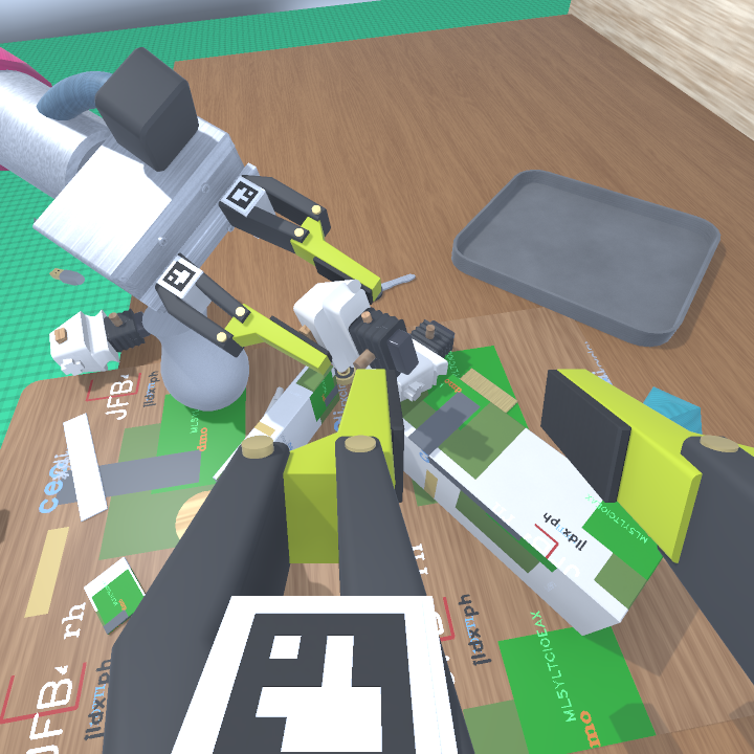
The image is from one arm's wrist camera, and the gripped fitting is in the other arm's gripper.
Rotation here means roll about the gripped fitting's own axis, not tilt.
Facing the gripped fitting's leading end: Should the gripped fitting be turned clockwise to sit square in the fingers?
no

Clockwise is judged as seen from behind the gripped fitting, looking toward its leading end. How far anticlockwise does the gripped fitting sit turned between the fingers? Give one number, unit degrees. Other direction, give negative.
+14.3

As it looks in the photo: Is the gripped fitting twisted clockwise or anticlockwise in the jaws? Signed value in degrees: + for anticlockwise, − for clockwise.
-14.3

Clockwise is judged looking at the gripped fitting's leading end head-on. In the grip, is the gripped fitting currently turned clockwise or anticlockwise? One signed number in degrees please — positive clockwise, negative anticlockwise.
+14.3
